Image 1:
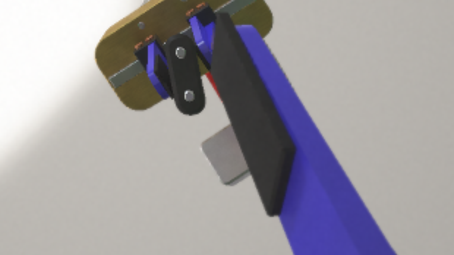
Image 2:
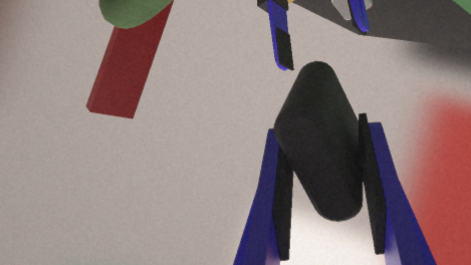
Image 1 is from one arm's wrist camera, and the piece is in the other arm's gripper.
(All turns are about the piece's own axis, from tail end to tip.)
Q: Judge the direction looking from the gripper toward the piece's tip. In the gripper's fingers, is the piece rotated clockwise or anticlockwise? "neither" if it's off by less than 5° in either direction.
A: Anticlockwise
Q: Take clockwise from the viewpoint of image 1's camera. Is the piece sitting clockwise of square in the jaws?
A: Yes
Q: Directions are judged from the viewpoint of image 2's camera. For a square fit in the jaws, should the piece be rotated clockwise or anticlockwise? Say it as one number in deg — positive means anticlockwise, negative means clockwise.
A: -22.4
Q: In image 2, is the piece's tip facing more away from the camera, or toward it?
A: Away
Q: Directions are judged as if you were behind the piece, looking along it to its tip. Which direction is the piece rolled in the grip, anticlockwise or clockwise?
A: Anticlockwise
